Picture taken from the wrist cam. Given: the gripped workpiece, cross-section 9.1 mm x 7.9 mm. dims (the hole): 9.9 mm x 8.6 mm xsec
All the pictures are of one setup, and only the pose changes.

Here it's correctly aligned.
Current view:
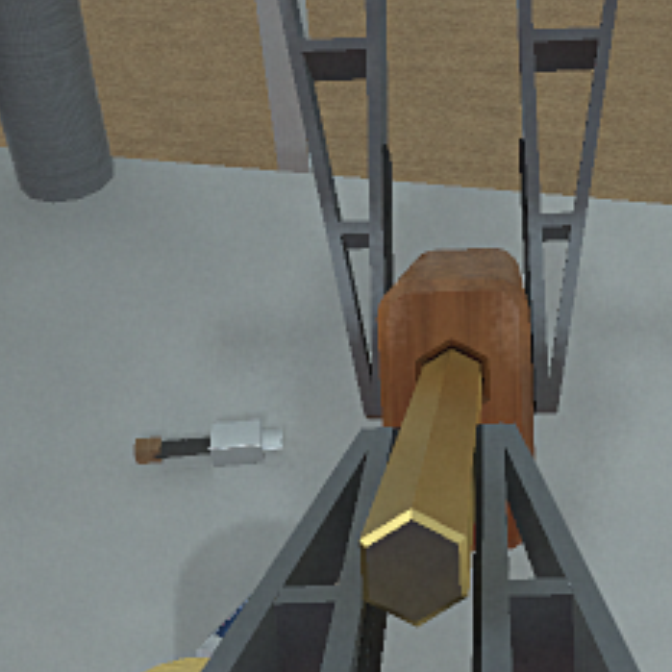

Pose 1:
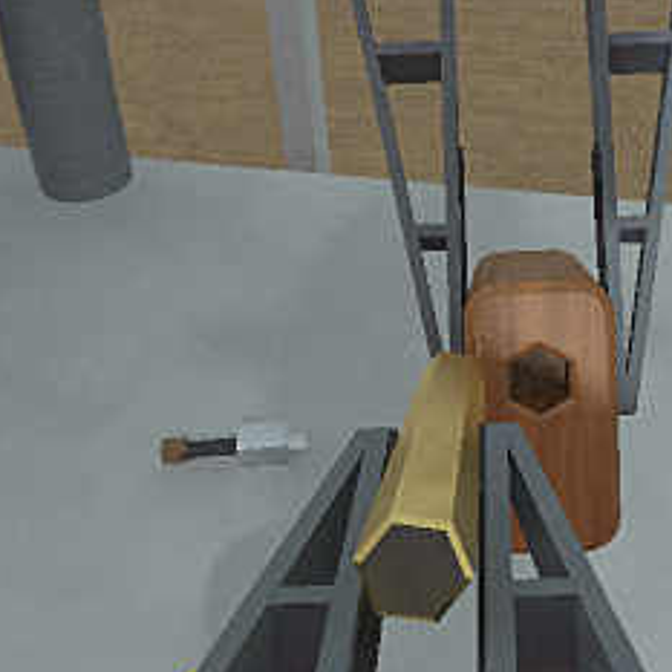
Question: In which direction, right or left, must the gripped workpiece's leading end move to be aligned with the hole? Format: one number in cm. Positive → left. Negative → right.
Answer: -1.2

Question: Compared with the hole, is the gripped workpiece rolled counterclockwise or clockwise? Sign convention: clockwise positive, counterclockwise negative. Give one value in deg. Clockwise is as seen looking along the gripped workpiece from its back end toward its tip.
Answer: -20

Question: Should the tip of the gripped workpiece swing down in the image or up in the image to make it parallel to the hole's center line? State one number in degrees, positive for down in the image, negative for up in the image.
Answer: 0
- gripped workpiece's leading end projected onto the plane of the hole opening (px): (452, 378)

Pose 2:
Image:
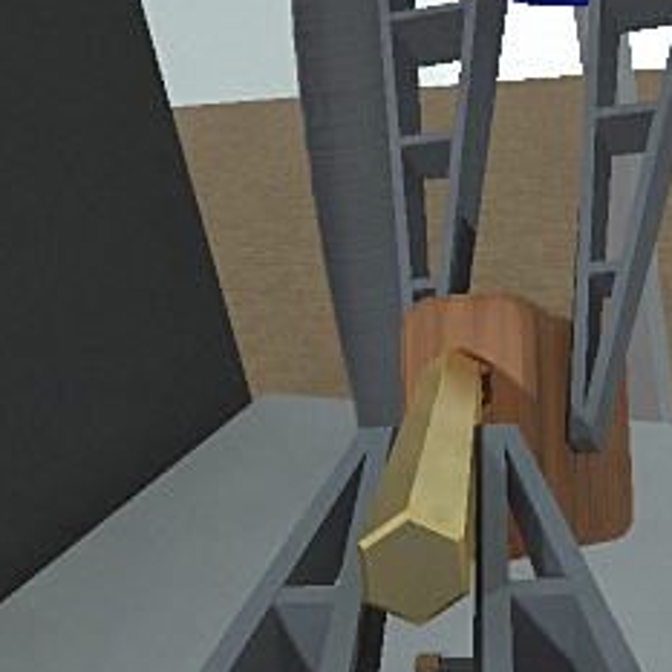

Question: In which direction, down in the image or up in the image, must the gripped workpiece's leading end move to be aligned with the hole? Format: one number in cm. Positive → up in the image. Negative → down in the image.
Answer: 0.0

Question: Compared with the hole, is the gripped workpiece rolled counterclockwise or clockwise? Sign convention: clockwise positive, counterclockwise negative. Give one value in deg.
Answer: -1

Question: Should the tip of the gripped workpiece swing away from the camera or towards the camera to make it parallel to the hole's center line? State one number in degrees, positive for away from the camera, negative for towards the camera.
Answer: -23
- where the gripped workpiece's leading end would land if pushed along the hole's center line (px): (475, 385)

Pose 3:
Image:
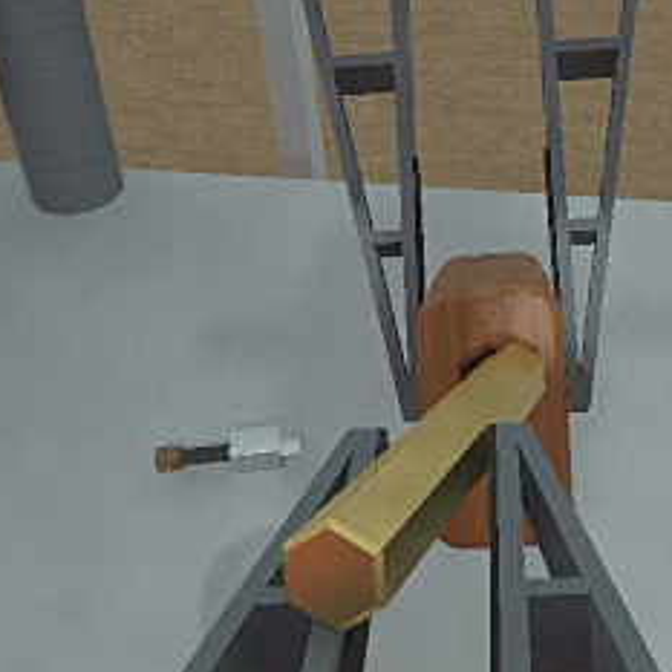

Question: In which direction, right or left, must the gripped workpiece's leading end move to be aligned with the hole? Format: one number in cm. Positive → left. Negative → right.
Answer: +0.4

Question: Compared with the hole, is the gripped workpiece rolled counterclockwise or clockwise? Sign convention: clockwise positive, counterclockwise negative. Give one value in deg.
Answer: +1

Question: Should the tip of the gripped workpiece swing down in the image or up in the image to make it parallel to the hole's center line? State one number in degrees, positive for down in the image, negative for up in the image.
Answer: +1
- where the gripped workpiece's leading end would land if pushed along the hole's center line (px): (515, 365)

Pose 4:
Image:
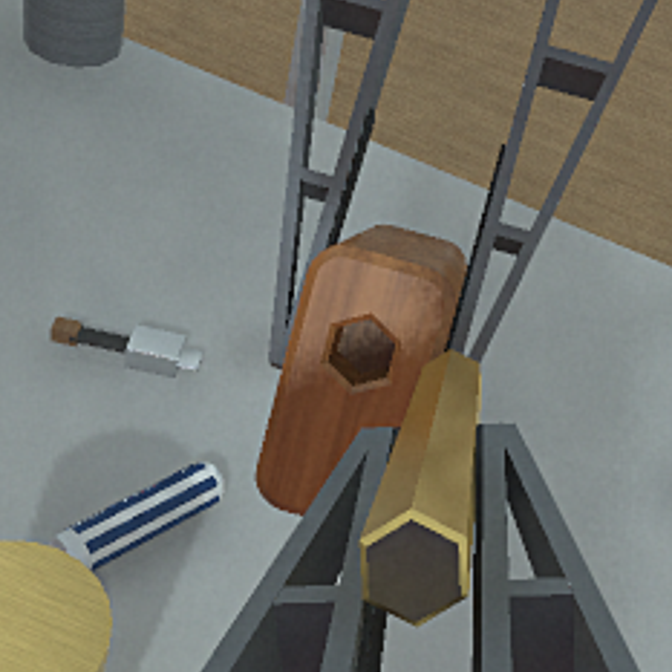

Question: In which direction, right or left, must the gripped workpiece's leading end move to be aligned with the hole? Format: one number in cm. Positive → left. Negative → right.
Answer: +1.3

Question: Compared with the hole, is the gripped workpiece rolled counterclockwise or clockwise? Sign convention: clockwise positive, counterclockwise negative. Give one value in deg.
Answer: -18

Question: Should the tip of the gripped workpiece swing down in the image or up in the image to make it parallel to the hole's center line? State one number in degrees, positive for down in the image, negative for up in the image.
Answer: 0
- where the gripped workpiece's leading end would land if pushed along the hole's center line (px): (452, 380)

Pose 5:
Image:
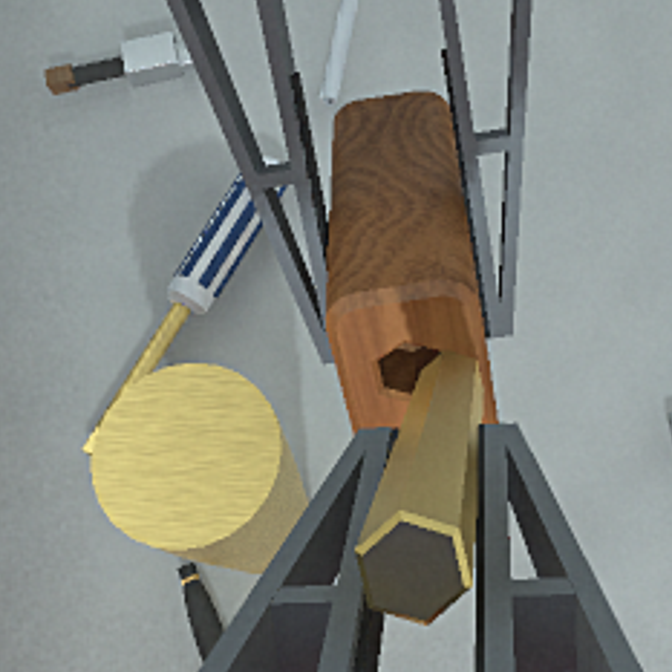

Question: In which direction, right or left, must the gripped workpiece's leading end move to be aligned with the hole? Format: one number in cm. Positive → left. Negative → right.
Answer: +0.6

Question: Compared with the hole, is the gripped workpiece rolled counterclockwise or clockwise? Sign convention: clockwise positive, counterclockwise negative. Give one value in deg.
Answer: -4

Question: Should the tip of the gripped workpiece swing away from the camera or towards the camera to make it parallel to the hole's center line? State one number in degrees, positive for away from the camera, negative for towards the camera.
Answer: -29
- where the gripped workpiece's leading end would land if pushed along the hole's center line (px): (451, 370)

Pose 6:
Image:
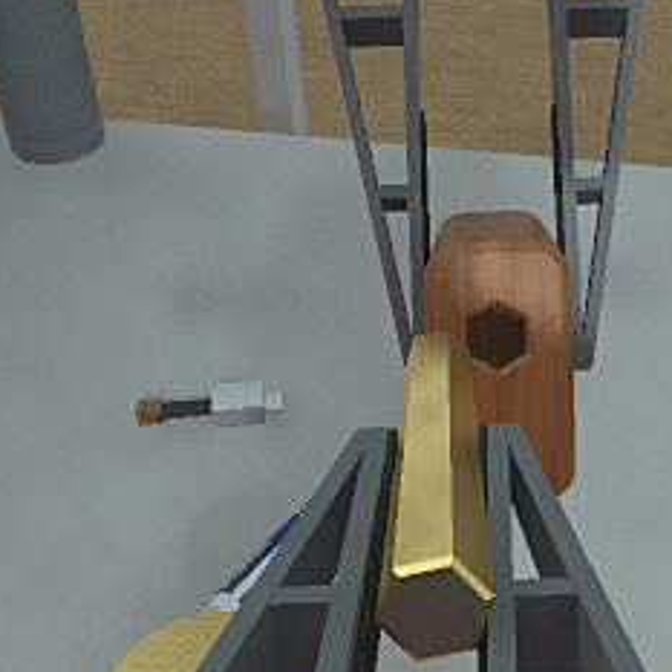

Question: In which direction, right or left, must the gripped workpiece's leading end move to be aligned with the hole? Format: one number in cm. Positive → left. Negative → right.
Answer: -0.8

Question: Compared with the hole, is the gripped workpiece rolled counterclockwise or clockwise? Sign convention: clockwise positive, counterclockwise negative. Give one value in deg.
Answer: +19

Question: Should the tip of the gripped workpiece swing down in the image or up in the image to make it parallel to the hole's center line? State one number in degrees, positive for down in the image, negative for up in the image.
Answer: +3
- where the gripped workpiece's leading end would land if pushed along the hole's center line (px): (439, 347)

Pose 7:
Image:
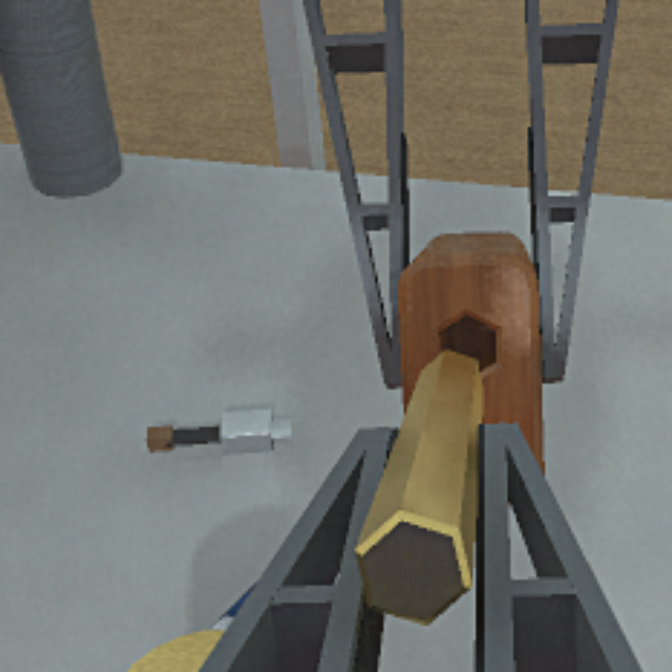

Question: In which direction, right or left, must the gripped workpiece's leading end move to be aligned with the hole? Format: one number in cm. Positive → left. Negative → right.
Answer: -0.2

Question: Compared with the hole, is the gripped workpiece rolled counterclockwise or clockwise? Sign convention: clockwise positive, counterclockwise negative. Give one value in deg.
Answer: -10

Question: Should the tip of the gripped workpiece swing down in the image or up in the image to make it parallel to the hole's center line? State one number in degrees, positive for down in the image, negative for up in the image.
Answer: 0
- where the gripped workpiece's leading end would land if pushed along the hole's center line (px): (456, 363)
